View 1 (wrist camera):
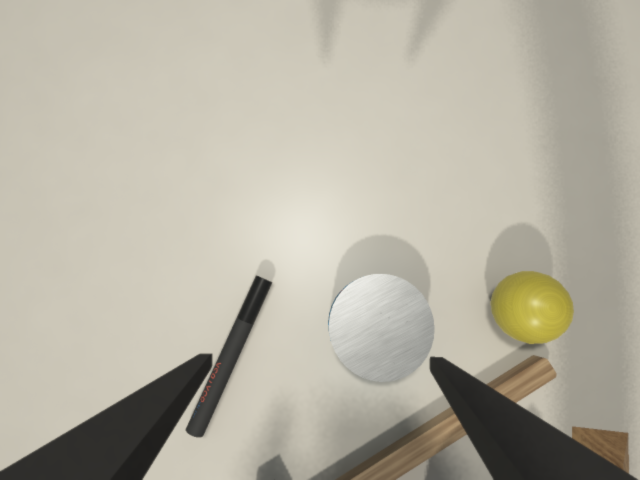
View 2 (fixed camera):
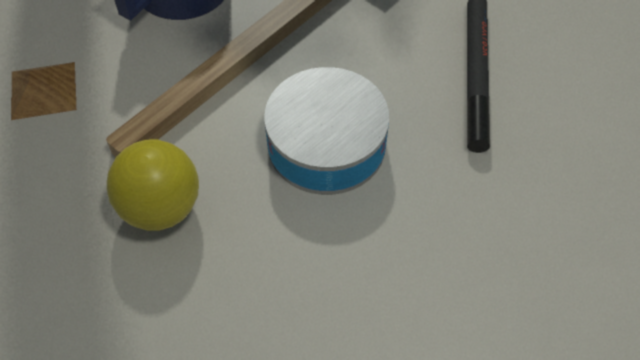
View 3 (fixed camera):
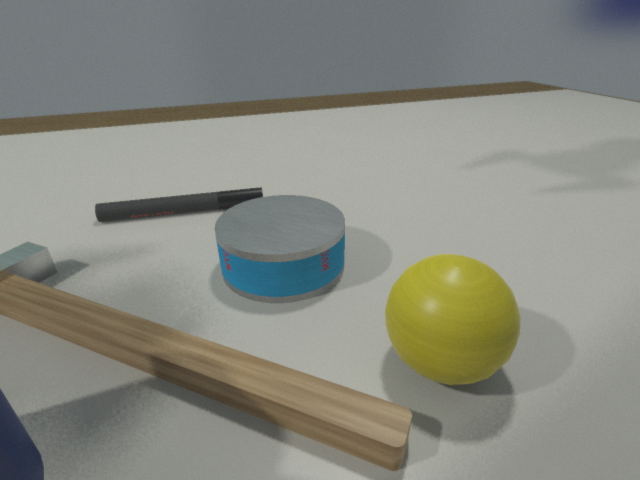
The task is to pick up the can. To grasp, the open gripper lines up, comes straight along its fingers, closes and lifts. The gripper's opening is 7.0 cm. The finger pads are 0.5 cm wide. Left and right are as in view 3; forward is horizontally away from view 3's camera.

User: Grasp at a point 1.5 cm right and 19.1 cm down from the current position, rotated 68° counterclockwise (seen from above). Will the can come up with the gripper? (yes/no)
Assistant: no
